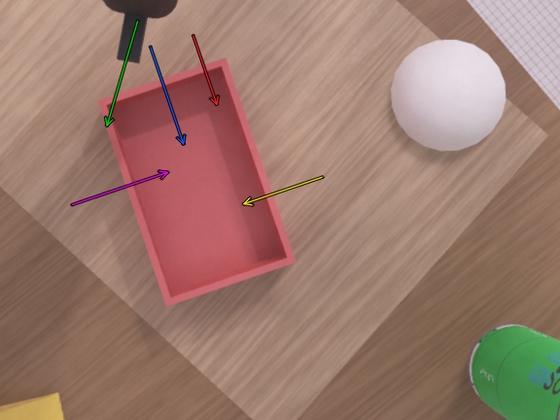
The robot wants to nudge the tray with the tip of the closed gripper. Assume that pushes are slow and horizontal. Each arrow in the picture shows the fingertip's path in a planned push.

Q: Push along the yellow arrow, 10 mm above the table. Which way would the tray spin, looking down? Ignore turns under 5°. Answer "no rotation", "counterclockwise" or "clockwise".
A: clockwise
